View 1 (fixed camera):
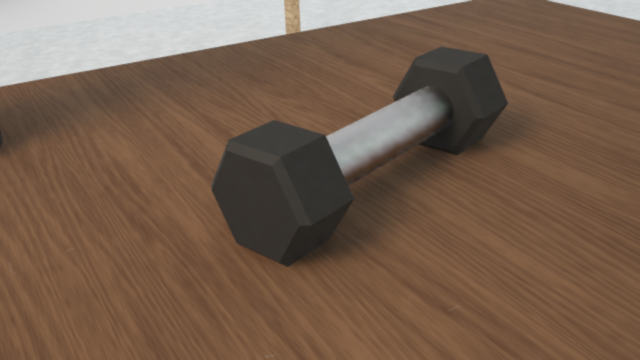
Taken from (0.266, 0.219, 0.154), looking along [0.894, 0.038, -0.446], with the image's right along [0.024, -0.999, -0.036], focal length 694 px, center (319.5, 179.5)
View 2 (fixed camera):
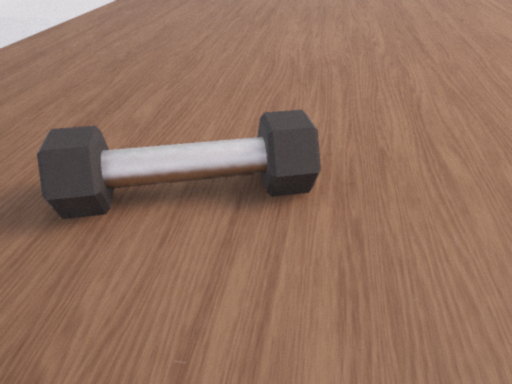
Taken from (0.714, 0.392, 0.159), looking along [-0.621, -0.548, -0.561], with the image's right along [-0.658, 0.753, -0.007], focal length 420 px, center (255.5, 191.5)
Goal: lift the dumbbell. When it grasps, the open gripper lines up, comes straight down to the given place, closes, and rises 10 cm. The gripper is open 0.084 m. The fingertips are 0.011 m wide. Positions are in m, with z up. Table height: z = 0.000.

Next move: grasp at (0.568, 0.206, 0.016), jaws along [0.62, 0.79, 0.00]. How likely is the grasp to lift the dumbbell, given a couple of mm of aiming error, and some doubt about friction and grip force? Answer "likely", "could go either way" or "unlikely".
likely
